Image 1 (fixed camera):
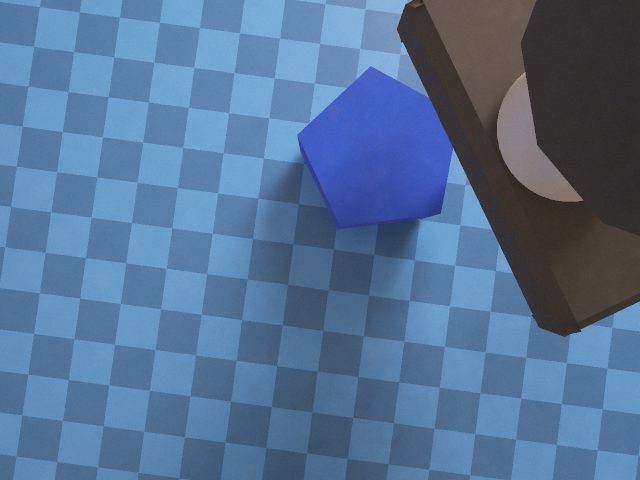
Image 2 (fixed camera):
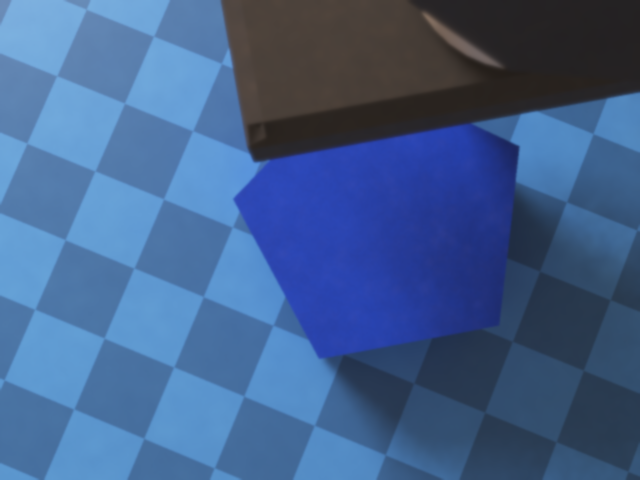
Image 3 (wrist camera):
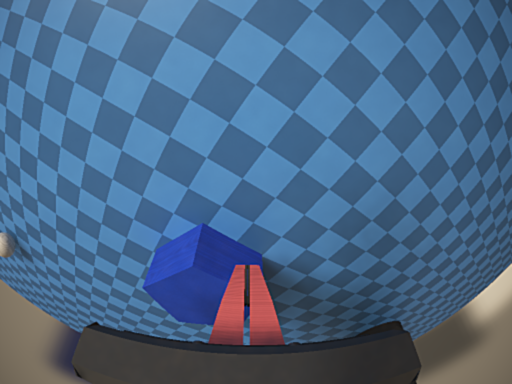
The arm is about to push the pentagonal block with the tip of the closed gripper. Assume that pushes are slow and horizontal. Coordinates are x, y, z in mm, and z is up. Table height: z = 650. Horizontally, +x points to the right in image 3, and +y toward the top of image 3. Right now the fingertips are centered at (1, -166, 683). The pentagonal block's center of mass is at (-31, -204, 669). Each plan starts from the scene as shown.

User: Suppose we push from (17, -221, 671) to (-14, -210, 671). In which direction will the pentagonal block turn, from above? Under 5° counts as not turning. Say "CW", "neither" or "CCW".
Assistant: neither

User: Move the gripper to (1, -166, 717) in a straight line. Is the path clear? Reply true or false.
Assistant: true

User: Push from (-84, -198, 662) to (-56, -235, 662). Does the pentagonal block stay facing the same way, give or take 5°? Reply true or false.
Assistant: false

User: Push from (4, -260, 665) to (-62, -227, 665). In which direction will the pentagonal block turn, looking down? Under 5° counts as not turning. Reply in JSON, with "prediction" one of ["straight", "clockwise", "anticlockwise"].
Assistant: {"prediction": "clockwise"}

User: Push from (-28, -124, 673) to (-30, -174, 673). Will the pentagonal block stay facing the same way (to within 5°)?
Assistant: Yes.

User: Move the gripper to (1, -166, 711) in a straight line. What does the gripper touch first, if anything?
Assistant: Nothing
